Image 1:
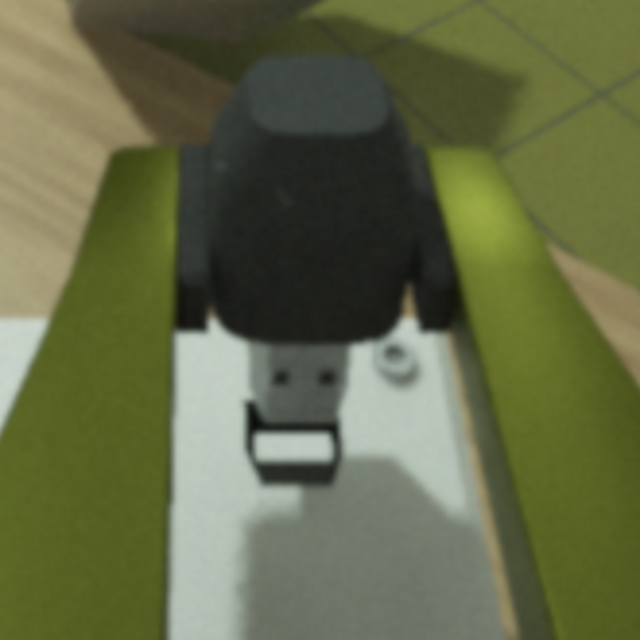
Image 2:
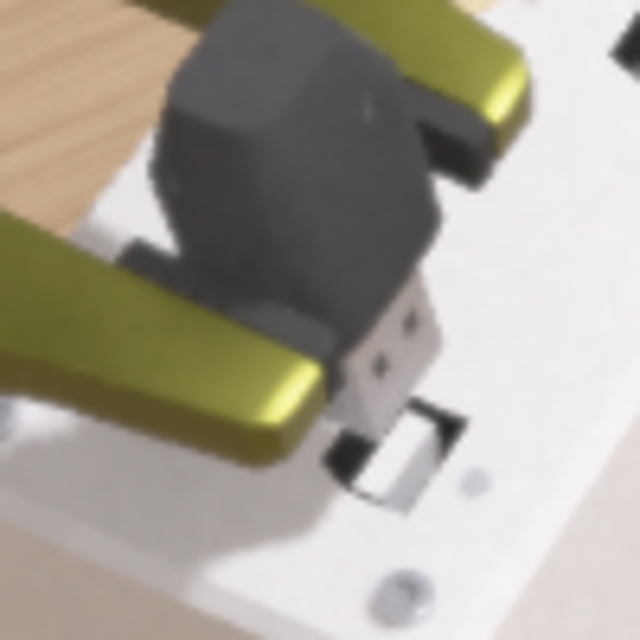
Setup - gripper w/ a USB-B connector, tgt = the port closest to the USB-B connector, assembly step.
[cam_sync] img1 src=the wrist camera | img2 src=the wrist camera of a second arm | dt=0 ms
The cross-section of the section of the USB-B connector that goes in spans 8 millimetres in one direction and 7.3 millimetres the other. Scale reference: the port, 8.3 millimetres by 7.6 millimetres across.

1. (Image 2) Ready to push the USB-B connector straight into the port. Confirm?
Yes. It's lined up and straight, so slide it straight in.
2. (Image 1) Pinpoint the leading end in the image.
x=297, y=381
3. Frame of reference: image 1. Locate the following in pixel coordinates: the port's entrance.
x=293, y=441
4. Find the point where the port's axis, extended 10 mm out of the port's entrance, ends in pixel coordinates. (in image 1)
x=298, y=365
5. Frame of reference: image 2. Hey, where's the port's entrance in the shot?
x=391, y=448
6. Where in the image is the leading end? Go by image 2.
x=364, y=375
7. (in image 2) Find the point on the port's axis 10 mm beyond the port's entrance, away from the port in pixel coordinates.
x=360, y=360
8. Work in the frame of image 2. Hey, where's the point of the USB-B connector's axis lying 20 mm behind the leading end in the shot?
x=296, y=182
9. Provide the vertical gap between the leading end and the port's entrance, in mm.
8
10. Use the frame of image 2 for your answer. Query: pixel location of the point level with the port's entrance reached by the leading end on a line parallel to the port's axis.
x=389, y=447
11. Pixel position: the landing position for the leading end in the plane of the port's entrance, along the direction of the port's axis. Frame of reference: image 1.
x=293, y=443
